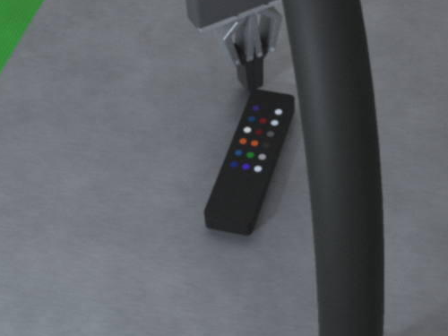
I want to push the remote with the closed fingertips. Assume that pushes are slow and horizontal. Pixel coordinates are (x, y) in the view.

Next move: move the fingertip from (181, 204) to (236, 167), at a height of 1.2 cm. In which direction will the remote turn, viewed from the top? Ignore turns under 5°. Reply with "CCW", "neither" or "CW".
CCW
